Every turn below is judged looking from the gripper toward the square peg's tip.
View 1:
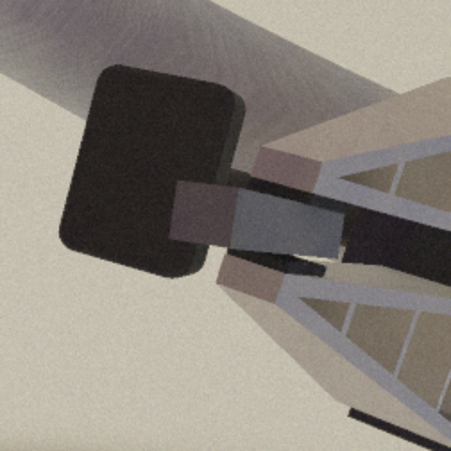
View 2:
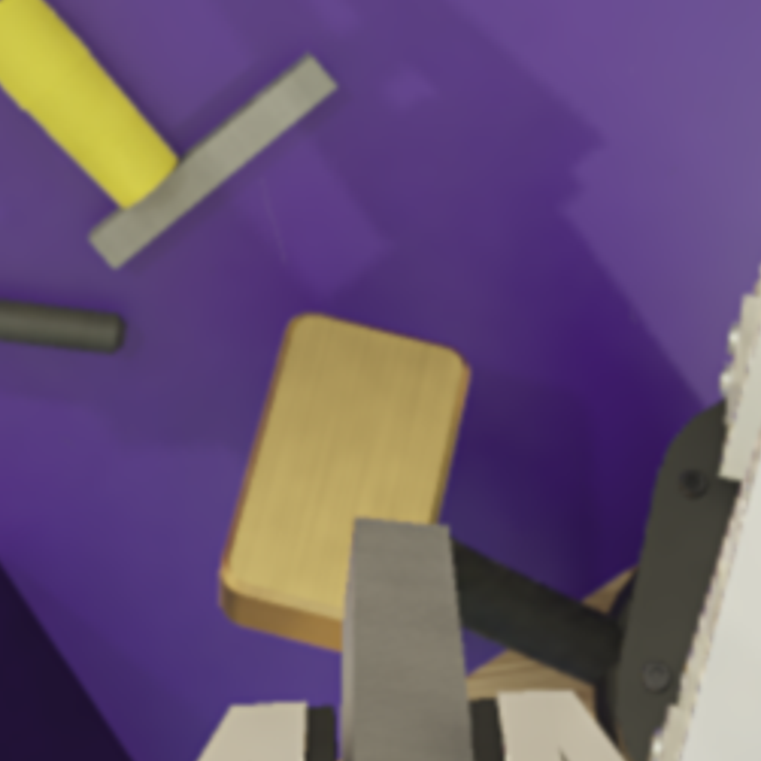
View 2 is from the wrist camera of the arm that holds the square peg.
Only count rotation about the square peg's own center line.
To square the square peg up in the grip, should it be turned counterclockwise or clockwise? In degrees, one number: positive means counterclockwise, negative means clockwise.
9

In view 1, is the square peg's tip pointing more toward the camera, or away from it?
Toward
